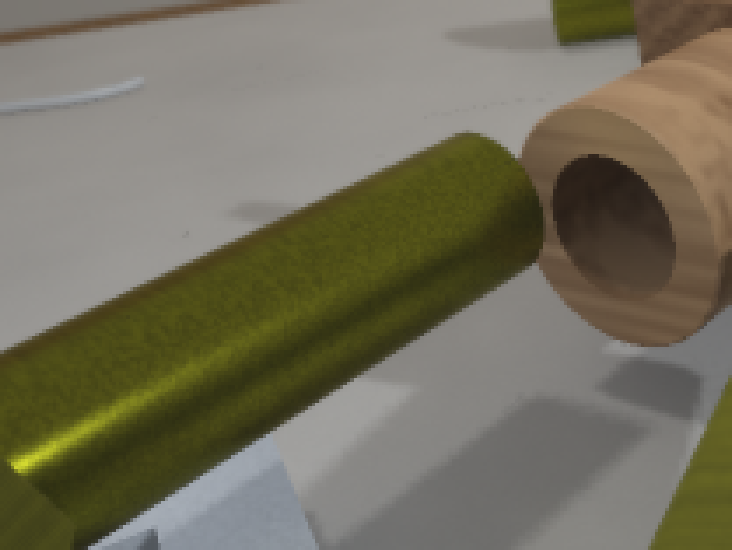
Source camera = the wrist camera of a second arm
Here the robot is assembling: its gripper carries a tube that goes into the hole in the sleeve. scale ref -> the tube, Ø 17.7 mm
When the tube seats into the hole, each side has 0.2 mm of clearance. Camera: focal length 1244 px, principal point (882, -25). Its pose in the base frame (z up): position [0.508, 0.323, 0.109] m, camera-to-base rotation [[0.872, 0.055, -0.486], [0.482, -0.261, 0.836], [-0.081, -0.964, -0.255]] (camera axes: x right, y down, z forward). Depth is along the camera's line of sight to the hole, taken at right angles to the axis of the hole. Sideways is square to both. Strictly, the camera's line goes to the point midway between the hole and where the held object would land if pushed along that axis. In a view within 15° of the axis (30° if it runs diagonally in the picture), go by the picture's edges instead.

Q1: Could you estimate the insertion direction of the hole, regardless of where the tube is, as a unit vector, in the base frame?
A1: [0.00, 1.00, 0.00]
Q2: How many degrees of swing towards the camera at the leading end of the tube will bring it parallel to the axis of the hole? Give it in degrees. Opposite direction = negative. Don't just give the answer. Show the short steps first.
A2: If it were straight, the tube would be seen about 53° from end-on
It's seen about 53° from end-on
Its tail end leans 53 - 53 = 0°
Final answer: 0
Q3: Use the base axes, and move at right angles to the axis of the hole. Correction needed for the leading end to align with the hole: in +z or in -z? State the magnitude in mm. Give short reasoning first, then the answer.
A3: Move down in the image ≈ 9.8 mm, along [0.51, 0.00, -0.86]
Move away from the camera ≈ -10.1 mm, along [-0.86, 0.00, -0.51]
z: 9.8 × -0.86 + -10.1 × -0.51 = -3.3 mm
Final answer: -z, 3.3 mm
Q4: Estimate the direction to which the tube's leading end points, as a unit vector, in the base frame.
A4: [0.00, 1.00, 0.00]
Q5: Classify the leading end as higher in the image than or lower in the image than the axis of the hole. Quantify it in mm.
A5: Higher, 9.8 mm
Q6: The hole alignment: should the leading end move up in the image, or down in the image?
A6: Down
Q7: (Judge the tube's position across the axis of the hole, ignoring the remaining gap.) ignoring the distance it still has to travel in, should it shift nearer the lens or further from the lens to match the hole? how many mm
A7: nearer the lens, 10.1 mm
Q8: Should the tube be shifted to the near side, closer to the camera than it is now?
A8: Yes
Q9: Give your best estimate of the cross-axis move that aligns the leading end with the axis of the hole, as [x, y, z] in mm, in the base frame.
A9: [13.7, 0.0, -3.3]
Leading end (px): (486, 203)
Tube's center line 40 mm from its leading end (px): (147, 392)
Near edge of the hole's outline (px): (660, 201)
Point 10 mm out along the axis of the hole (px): (550, 269)
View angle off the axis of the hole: 49 degrees
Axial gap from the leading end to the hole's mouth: 5.2 mm
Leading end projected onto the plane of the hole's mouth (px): (519, 185)
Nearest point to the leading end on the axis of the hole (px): (580, 249)
